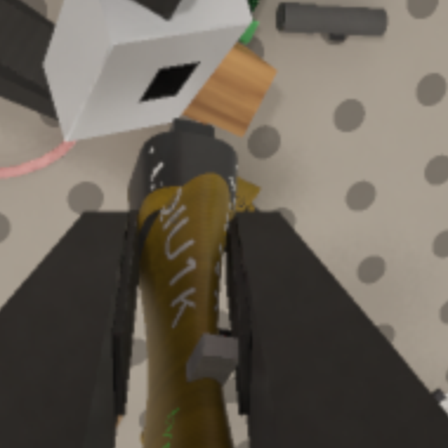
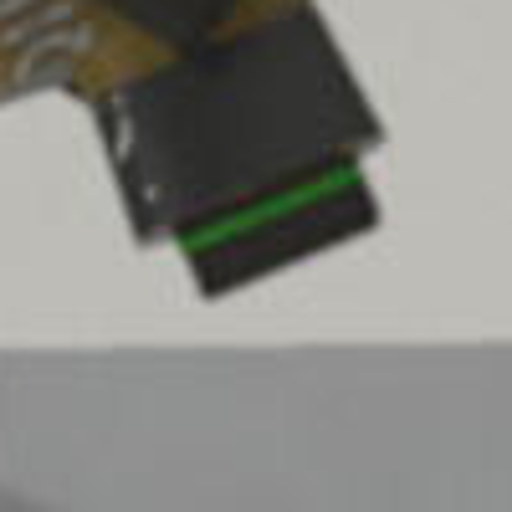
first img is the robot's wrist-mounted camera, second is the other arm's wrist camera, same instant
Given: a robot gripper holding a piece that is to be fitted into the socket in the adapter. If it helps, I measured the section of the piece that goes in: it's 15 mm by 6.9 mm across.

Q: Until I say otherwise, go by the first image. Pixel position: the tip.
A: (181, 149)

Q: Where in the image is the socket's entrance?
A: (168, 82)

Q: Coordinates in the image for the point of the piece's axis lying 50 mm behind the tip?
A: (181, 420)

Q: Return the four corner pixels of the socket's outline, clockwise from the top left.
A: (159, 68), (201, 61), (176, 95), (138, 102)

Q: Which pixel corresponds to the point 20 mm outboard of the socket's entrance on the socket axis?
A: (201, 192)

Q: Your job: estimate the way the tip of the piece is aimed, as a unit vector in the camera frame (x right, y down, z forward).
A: [-0.03, -0.81, 0.58]

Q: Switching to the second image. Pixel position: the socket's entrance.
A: (306, 421)

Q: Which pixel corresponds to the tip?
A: (293, 265)

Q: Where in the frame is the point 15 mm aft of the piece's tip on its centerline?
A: (213, 81)

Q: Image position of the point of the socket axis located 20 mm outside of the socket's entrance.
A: (303, 183)

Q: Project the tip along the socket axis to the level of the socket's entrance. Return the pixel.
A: (295, 414)

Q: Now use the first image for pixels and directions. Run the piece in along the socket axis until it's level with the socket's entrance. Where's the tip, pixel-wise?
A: (161, 82)

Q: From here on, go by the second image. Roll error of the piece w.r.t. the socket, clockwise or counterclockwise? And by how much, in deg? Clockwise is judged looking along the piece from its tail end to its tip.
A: clockwise, 3.1°

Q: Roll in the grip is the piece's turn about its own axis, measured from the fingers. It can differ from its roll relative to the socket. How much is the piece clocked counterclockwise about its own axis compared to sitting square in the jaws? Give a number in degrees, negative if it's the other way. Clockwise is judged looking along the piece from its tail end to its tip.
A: -15.2

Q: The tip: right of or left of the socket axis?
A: left

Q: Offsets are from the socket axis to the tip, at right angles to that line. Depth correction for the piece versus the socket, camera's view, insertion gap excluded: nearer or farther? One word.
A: farther

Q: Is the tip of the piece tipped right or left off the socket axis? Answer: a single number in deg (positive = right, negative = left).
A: 23.1

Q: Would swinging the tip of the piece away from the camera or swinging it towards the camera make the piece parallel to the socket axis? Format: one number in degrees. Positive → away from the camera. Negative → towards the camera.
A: -23.1
